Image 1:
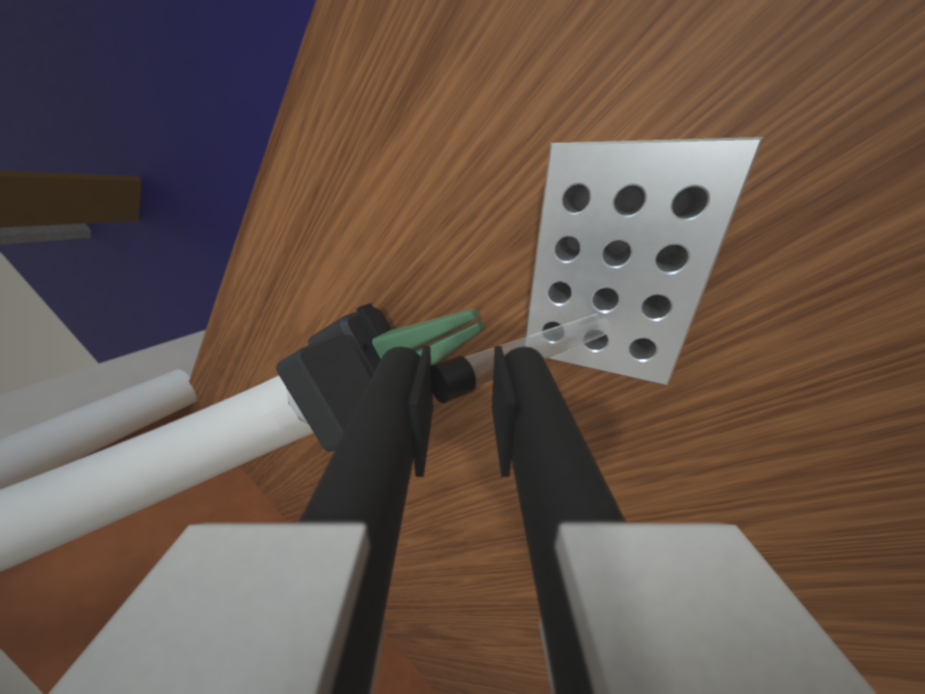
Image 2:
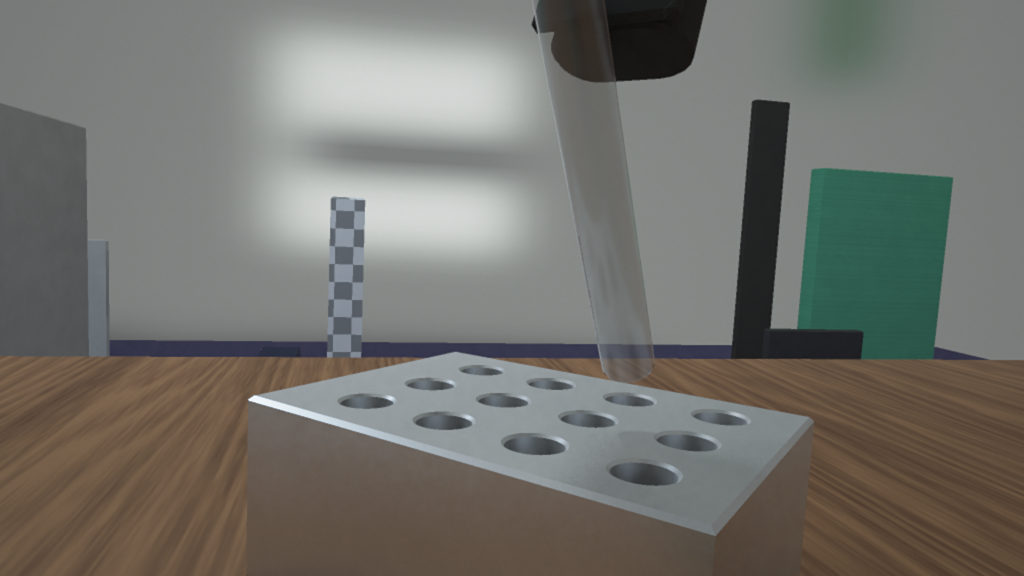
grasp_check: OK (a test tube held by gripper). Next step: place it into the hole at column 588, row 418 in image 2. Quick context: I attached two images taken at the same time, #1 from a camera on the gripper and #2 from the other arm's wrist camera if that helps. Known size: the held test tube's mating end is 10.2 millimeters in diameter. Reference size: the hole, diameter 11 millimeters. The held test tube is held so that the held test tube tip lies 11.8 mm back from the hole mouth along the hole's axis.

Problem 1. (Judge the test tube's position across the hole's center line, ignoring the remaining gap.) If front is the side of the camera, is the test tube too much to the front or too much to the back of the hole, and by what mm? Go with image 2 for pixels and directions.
Too much to the front, 3.5 mm.
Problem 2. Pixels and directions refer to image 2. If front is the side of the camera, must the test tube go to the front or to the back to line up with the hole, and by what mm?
To the back, 3.5 mm.
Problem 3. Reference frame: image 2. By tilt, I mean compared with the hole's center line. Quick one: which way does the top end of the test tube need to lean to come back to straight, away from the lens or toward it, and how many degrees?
Away from the lens, 28°
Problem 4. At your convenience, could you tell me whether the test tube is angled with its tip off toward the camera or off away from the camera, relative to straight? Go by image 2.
Away
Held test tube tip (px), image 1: (599, 324)
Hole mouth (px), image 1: (605, 299)
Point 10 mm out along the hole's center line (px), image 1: (604, 306)
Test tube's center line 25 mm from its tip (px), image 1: (562, 338)
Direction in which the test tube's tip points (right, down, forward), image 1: [0.82, -0.25, 0.52]
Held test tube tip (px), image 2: (628, 367)
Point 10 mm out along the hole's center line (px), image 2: (591, 369)
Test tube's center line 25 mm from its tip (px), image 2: (610, 256)
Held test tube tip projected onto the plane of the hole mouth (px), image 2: (624, 426)
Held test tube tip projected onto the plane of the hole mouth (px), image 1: (600, 316)
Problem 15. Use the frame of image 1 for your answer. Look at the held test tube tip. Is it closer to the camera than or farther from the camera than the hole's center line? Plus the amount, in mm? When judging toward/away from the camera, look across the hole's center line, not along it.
8.0 mm farther
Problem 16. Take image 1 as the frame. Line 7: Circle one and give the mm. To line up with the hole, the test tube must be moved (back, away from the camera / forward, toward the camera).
Forward, toward the camera, 8.0 mm
